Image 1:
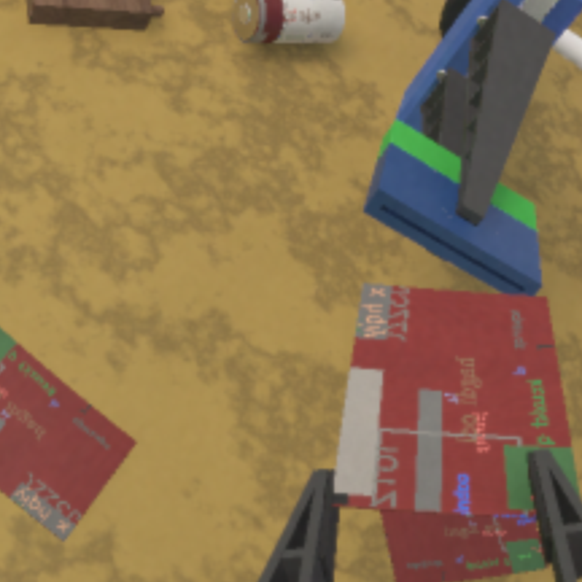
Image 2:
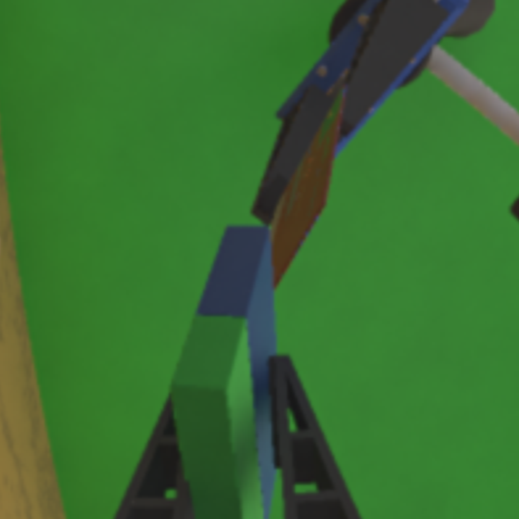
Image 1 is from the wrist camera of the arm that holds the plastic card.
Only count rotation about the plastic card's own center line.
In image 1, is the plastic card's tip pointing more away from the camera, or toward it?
Away
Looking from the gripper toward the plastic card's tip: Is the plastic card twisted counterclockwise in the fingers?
No
